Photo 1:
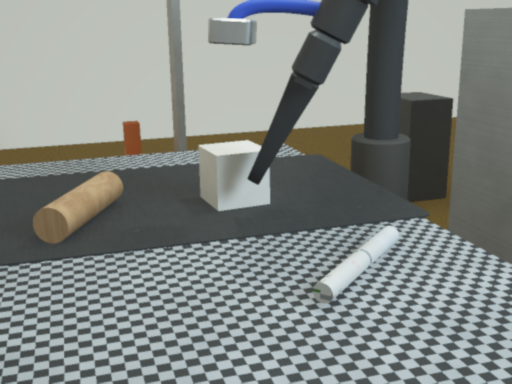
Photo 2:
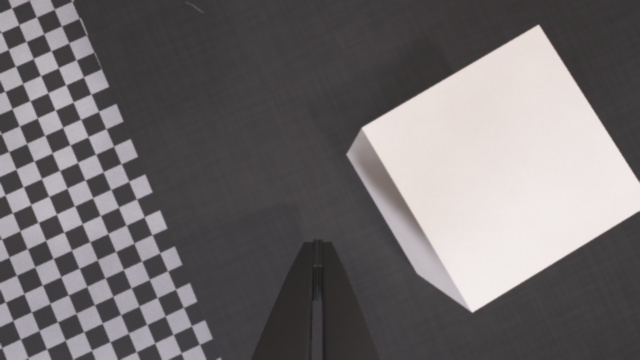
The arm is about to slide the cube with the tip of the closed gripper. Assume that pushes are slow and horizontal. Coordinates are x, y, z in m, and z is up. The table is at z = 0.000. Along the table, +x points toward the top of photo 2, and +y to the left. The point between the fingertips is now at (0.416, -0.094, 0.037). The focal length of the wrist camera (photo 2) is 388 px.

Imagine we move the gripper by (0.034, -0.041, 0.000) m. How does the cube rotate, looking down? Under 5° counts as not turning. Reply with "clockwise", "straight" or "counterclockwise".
clockwise

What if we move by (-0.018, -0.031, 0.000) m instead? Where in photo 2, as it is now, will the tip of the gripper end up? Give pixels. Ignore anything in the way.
(408, 308)

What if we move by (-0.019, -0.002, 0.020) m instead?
(324, 332)
